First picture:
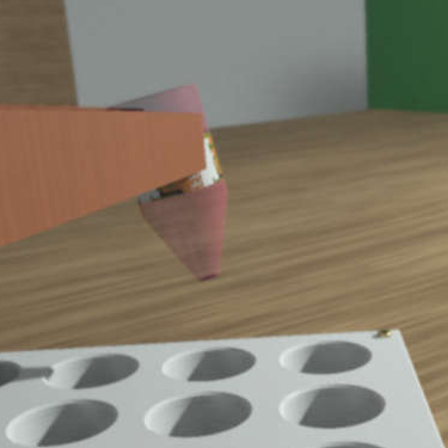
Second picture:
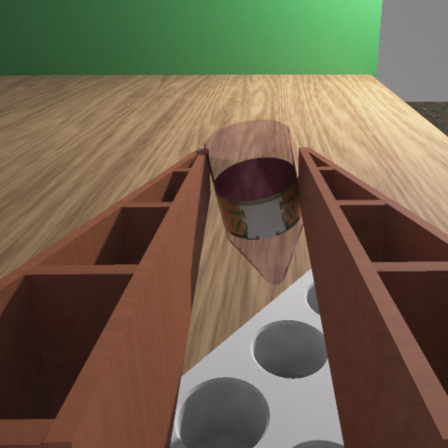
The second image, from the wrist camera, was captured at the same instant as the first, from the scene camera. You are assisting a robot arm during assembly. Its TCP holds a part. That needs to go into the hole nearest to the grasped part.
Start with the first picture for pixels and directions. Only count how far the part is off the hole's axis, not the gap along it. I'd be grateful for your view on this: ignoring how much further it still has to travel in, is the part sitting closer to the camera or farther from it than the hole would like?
farther

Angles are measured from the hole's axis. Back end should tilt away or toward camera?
toward

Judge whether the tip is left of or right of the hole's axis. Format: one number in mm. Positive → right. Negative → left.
2.1

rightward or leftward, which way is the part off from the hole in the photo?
rightward

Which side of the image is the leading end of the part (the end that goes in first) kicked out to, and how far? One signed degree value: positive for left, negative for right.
-12.1°

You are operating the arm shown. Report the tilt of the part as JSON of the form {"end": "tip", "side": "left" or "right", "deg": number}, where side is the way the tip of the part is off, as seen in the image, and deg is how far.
{"end": "tip", "side": "right", "deg": 12.1}

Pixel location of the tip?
(208, 277)

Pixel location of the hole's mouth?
(209, 363)

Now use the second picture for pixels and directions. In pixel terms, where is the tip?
(275, 278)

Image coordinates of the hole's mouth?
(290, 346)

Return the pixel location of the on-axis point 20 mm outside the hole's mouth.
(291, 301)

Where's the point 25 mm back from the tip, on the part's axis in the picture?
(264, 222)

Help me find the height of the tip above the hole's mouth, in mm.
25.6

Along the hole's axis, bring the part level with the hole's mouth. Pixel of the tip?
(275, 335)

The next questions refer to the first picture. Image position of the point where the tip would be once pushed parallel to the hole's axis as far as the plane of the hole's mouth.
(215, 354)

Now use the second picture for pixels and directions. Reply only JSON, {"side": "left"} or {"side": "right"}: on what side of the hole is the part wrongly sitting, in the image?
{"side": "left"}

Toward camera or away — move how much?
5.5 mm toward the camera.

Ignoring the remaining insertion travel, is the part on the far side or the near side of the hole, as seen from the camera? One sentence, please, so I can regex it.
It is on the far side.
